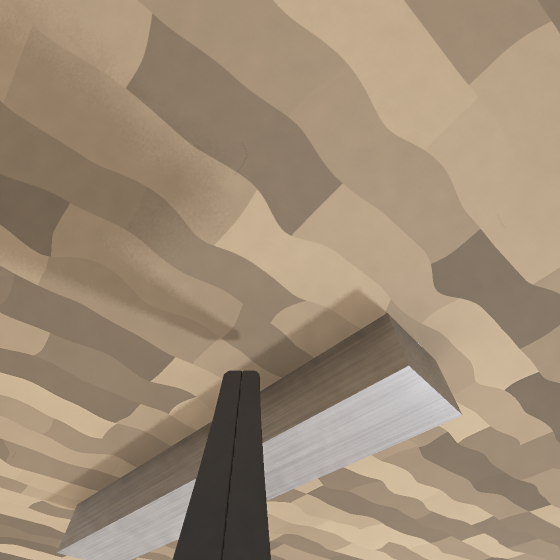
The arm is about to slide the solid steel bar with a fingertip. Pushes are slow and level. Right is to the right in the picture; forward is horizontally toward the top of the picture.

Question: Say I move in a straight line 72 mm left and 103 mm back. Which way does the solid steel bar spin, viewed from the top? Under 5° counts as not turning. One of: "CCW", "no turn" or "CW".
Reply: no turn
